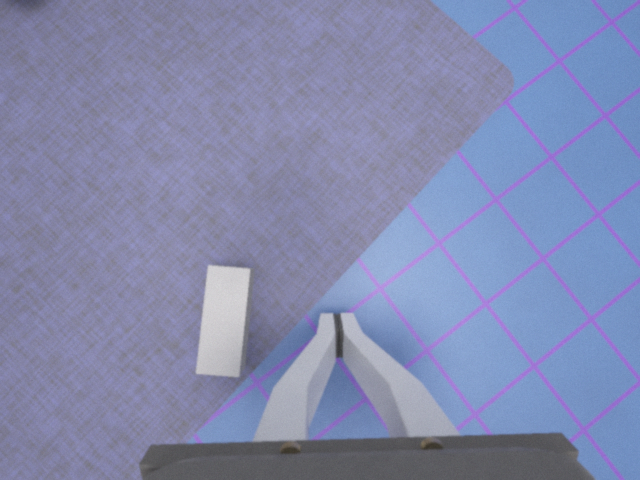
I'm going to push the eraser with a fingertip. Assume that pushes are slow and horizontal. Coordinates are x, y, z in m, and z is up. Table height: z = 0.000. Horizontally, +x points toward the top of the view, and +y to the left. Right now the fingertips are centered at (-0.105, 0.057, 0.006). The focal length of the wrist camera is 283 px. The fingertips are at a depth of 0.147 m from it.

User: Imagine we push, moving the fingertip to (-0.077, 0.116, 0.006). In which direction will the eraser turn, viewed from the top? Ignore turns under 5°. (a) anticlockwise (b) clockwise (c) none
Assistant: a
